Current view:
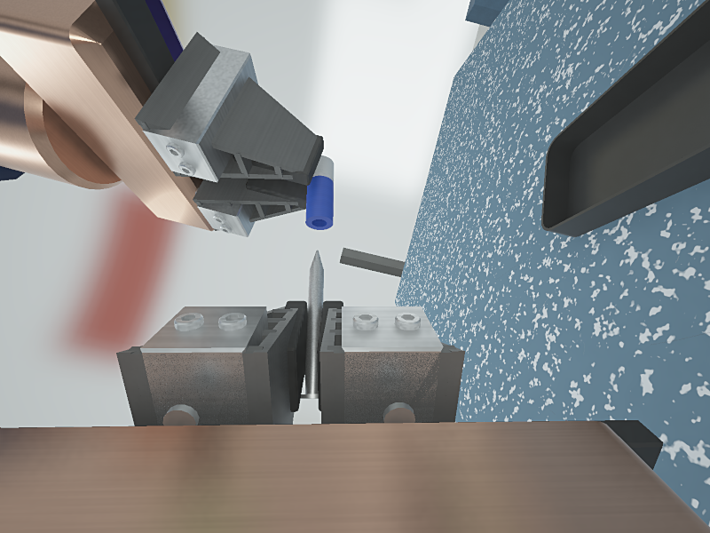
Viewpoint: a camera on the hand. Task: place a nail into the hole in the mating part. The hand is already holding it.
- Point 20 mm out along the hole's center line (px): [317, 276]
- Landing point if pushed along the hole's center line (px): [318, 220]
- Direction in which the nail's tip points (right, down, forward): [-0.01, -0.93, 0.38]
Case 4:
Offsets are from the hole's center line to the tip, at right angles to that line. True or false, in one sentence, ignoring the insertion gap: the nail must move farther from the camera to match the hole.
True, it must move farther from the camera.
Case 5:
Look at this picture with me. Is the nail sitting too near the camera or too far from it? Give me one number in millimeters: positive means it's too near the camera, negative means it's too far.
+1.9 mm
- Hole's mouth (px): [319, 223]
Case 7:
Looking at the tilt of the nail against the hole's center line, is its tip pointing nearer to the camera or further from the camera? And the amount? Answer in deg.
0 deg
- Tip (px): [317, 250]
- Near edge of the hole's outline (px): [319, 219]
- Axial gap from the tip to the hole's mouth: 1.15 cm
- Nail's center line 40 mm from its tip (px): [313, 378]
